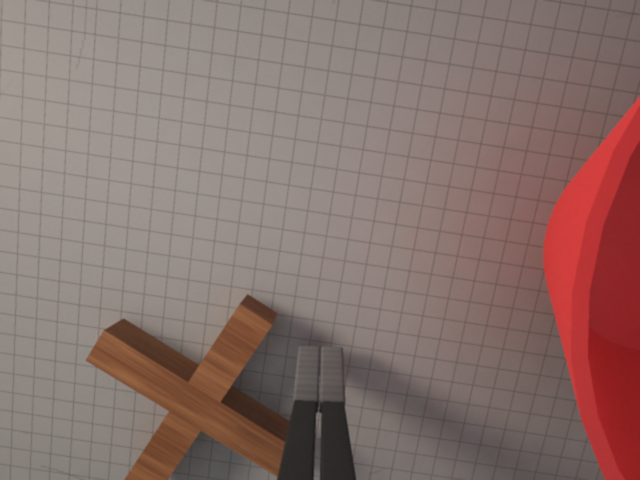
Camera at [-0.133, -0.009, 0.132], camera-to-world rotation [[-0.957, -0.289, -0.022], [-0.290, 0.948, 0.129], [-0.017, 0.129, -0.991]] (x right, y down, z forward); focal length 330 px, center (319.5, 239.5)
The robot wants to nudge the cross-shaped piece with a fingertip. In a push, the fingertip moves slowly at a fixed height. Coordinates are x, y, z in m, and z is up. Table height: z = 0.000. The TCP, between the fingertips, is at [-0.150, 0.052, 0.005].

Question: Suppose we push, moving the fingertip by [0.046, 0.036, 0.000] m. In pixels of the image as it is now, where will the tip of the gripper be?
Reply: [191, 399]

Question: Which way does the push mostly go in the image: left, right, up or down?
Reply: left

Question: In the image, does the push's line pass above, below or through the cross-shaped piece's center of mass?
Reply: Through it

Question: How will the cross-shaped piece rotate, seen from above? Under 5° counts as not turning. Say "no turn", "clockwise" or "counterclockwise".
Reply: no turn
